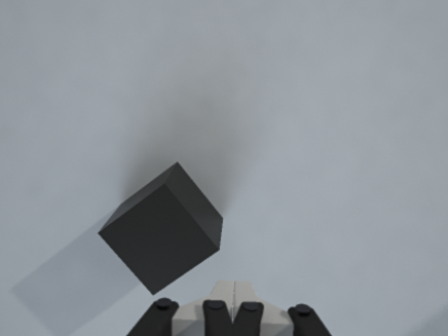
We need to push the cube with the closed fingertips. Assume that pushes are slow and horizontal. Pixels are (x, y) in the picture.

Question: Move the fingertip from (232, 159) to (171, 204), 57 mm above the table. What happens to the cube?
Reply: It slides, and turns counterclockwise by about 20° (seen from above).
